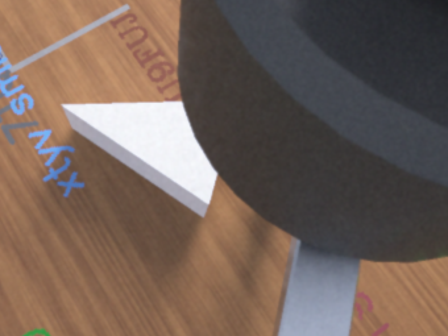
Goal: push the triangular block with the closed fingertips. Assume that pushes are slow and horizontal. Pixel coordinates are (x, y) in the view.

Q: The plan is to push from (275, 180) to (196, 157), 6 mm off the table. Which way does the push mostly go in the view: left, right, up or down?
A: left

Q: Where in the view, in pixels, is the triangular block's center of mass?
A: (167, 145)

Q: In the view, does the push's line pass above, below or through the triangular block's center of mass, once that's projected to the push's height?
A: Through it

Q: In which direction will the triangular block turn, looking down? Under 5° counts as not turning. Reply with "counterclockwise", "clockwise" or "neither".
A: neither
